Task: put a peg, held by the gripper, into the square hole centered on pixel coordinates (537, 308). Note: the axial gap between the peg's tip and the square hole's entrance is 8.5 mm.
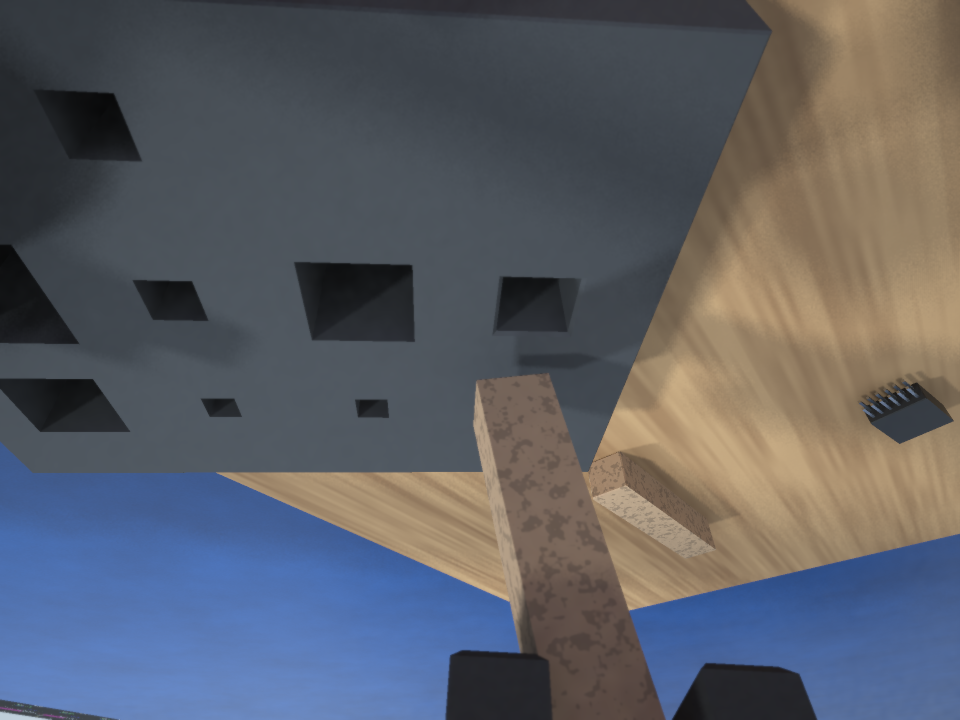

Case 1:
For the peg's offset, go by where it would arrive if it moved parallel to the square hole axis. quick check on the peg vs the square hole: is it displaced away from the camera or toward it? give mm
away from the camera, 14.3 mm

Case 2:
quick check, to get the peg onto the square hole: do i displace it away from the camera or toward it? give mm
toward the camera, 14.3 mm

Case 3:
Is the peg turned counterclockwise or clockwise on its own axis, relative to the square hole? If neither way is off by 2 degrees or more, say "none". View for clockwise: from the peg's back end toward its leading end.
none

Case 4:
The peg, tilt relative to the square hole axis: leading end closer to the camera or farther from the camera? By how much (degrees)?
Farther, 2 degrees

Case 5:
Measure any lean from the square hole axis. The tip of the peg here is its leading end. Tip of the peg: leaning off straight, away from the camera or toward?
Away

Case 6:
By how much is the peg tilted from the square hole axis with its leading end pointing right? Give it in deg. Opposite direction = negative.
-8

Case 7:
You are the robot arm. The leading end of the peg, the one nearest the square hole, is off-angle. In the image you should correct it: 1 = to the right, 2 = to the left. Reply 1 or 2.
1

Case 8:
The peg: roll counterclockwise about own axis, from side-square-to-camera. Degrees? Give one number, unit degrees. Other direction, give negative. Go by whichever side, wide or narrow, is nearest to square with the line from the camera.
-14
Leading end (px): (509, 398)
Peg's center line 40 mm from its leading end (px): (567, 616)
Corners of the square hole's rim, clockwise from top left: (503, 279), (582, 281), (568, 334), (496, 333)
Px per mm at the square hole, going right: 5.7
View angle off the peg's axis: 53 degrees
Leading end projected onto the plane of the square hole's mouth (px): (506, 363)
